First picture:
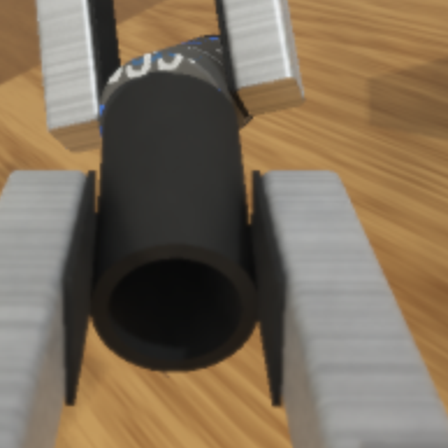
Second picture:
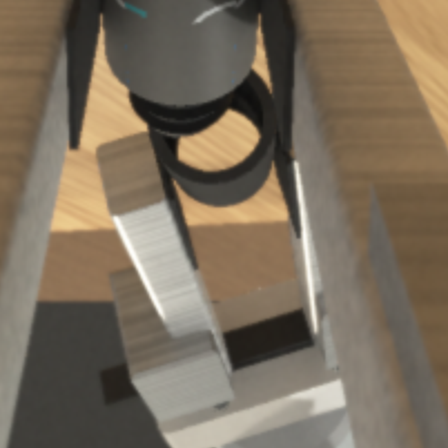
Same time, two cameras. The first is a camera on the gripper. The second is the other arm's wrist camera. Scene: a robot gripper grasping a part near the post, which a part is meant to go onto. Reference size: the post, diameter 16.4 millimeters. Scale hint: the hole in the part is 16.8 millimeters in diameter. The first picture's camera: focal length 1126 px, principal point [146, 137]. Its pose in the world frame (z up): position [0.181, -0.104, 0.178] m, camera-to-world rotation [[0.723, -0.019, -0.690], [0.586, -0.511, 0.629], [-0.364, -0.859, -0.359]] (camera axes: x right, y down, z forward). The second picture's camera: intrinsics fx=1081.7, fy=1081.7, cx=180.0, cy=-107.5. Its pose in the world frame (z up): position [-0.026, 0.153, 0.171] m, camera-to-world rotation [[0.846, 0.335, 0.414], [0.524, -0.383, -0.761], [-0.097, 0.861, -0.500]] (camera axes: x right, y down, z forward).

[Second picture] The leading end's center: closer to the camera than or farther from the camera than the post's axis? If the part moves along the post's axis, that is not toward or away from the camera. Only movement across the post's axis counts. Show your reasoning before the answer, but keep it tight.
The second picture: leading end at [211, 117], post at [180, 103]
The first picture: leading end at [170, 131], post at [145, 128]
Let g be the gap along the axis, d the offset away from the second picture's camera, and s the offset to the right in the second picture
s ≈ 5.0 mm
In the second picture it looks 2.2 mm out along the axis: 0.6 g - 0.8 d + 0.02 s = 2.2
In the first picture it looks 2.5 mm across the axis (down is positive): 0.95 d + 0.31 s = 2.5
Solving: g = 4.8 mm, d = 1.0 mm
Answer: farther
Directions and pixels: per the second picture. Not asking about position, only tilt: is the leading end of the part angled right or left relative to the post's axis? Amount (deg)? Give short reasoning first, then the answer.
Leading end at [211, 117]
30 mm back along its center line: [218, 143]
If it were straight, that would be at [208, 218]
The difference has a component of 9.6 px right
At about 5.43 px/mm, that's 9.6 / 5.43 = 1.8 mm
Its tail end leans asin(1.8 / 30) = 3° that way, so its leading end points left
Answer: left, 3°
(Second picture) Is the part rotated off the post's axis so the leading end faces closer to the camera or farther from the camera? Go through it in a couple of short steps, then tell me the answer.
Leading end at [211, 117]
30 mm back along its center line: [218, 143]
If it were straight, that would be at [208, 218]
The difference has a component of 64.2 px farther from the camera
At about 4.69 px/mm, that's 64.2 / 4.69 = 13.7 mm
Its tail end leans asin(13.7 / 30) = 27° that way, so its leading end points closer to the camera
Answer: closer
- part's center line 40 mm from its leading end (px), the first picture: [174, 303]
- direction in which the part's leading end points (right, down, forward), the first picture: [0.01, -0.54, 0.84]
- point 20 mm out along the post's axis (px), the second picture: [180, 175]
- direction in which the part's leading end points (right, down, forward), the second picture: [-0.07, -0.36, -0.93]
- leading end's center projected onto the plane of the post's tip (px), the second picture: [211, 99]
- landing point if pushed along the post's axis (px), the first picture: [176, 127]
